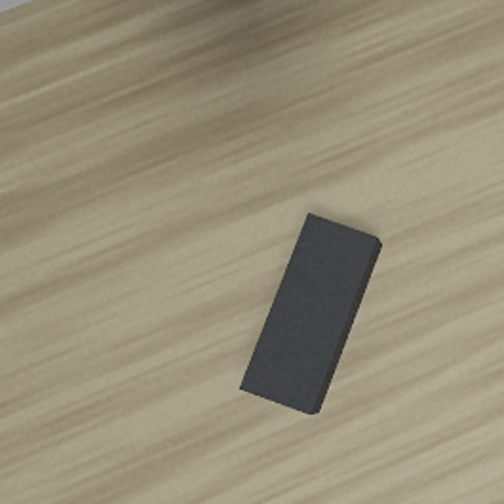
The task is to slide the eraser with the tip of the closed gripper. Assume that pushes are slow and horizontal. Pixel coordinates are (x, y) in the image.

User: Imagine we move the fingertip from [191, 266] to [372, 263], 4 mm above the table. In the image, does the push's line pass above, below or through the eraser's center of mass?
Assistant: Above it

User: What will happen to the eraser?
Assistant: It slides, and turns clockwise by about 45° (seen from above).
